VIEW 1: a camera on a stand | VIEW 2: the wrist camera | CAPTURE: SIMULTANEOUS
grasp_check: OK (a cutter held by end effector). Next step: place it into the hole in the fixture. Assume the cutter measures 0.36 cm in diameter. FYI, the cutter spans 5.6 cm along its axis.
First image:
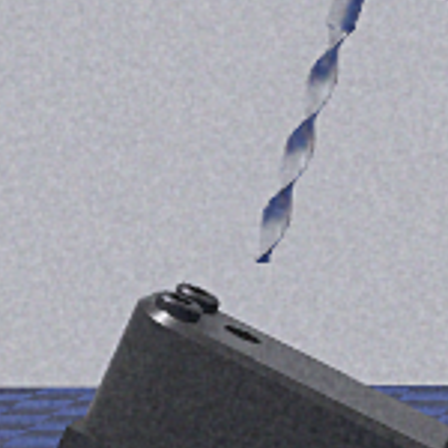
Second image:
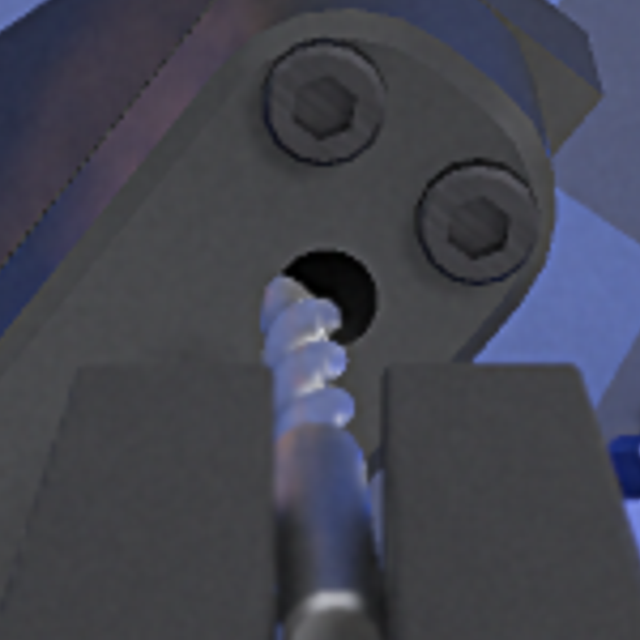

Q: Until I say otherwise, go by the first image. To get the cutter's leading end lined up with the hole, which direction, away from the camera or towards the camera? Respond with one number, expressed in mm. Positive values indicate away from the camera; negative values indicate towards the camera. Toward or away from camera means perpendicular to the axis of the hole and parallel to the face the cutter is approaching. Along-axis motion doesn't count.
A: 2
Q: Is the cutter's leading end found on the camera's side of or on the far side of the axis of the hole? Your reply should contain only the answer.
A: Camera's side
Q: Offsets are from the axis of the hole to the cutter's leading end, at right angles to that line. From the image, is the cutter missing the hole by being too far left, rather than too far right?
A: Yes
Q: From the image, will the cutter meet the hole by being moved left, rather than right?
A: No
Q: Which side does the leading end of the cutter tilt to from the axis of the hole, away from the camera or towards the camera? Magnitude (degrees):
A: Away, 2°
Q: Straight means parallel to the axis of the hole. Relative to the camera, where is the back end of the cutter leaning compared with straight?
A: Toward the camera
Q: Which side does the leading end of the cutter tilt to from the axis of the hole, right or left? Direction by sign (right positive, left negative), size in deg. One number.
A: 6
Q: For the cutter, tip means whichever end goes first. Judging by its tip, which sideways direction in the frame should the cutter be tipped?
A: Left
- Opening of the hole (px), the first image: (243, 334)
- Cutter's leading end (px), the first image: (261, 260)
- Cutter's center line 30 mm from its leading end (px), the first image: (337, 33)
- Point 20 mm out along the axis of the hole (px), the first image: (309, 191)
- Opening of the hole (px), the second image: (325, 299)
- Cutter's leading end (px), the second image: (298, 307)
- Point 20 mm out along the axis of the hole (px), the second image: (326, 436)
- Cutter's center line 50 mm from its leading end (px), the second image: (331, 602)
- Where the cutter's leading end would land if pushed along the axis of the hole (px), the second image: (299, 245)
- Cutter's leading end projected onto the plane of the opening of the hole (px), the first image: (228, 332)
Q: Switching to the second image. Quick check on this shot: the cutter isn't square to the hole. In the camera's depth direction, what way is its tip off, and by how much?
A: Away from the camera, 6°
